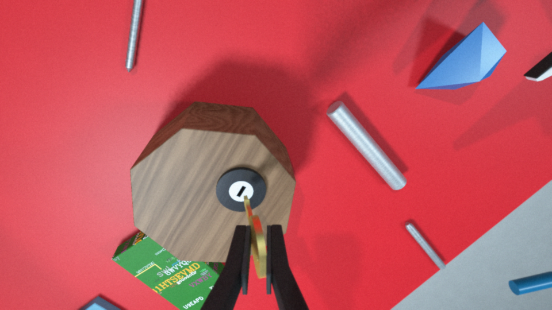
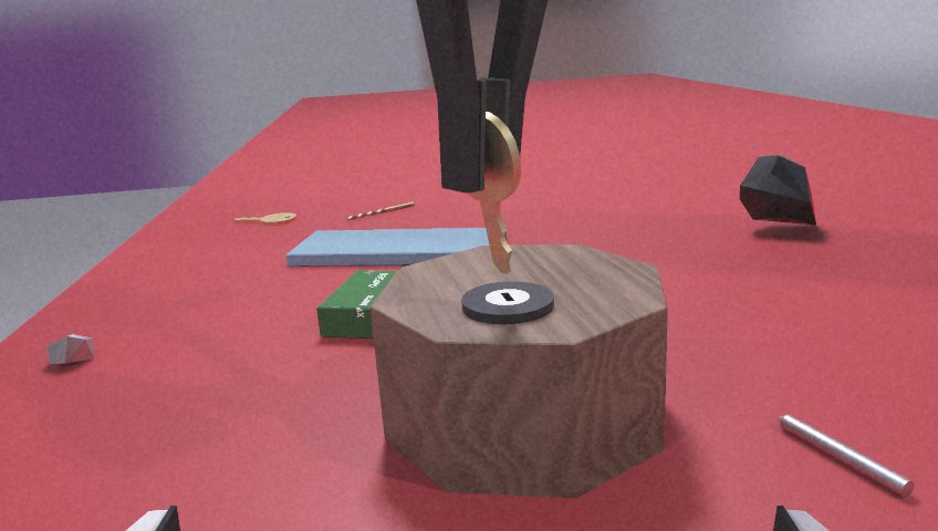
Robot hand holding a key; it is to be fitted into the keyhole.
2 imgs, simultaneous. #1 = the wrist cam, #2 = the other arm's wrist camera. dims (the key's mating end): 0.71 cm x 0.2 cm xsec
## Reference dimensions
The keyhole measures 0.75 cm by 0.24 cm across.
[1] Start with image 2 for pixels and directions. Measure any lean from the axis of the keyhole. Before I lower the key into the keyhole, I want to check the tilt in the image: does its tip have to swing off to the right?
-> No
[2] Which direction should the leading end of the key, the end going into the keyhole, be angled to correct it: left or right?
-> left
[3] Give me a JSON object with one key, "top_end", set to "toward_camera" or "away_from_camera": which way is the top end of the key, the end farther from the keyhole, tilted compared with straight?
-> {"top_end": "toward_camera"}
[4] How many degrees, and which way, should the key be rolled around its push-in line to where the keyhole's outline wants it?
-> 30.6° clockwise.
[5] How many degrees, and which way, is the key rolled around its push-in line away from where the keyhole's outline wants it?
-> 30.6° counterclockwise.
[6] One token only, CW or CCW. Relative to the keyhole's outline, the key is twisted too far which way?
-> CCW
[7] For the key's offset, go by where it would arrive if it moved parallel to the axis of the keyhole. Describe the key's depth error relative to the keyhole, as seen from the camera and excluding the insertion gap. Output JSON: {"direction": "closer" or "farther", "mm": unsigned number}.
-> {"direction": "closer", "mm": 3.2}
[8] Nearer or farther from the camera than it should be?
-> nearer
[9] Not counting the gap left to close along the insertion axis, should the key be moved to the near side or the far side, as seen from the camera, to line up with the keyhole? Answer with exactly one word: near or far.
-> far
